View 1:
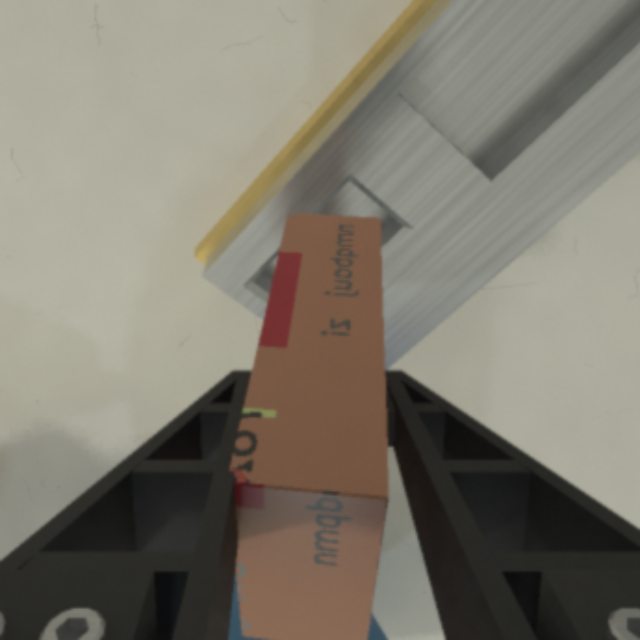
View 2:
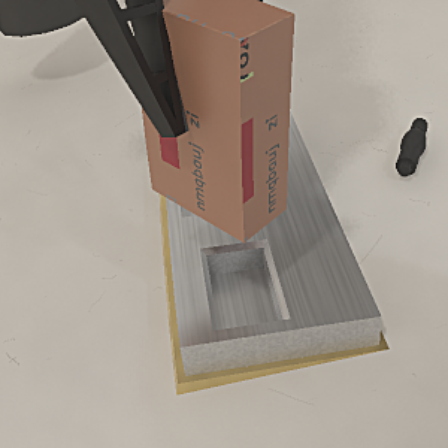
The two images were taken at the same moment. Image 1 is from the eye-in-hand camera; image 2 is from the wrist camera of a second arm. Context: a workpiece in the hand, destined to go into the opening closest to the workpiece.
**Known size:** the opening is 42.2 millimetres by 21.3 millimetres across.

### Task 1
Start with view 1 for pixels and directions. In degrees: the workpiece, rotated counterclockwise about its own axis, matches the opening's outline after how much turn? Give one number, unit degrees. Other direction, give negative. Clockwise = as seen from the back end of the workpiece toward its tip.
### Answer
-40

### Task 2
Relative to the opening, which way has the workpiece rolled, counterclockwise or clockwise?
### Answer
counterclockwise

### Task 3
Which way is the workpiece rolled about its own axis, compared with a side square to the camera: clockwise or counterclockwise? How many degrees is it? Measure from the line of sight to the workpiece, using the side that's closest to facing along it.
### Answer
counterclockwise, 2°

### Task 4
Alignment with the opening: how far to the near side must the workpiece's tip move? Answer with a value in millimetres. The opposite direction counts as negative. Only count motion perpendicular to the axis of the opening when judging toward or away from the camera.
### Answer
-7.5

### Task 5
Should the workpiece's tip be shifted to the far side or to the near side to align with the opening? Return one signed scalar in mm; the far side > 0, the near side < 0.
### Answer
7.5

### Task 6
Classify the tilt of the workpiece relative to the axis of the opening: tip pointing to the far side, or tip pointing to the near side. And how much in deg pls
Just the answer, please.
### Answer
near side, 6°

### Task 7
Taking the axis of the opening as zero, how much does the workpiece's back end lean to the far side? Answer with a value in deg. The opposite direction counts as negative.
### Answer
6

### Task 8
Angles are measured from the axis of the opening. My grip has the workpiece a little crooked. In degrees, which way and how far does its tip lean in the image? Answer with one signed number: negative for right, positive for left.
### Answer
-7°

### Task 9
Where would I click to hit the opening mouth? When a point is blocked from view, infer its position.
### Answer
(326, 258)

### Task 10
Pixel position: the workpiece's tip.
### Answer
(330, 289)

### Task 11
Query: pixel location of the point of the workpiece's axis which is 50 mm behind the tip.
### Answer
(314, 469)

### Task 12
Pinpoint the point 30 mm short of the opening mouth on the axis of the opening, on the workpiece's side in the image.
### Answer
(333, 314)

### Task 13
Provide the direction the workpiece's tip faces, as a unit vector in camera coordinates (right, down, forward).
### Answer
[0.11, -0.55, 0.83]

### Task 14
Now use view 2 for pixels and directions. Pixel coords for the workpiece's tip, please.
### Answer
(217, 199)

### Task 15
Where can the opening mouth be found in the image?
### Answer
(241, 281)

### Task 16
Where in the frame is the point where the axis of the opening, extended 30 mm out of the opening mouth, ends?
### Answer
(236, 206)

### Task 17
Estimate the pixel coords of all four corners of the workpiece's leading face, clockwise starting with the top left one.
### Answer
(152, 190), (195, 160), (286, 209), (244, 243)

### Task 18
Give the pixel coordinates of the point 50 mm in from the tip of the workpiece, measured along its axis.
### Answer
(211, 63)

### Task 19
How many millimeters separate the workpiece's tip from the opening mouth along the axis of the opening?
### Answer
30.6 mm

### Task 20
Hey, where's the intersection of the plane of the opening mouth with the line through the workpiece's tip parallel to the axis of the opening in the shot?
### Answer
(224, 274)

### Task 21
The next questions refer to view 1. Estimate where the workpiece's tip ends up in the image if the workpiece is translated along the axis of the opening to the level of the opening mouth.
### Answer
(324, 234)

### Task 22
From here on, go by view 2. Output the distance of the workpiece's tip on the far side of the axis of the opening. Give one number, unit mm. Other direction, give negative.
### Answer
4.6

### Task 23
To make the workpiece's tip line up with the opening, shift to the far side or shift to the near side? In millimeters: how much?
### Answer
near side, 4.6 mm
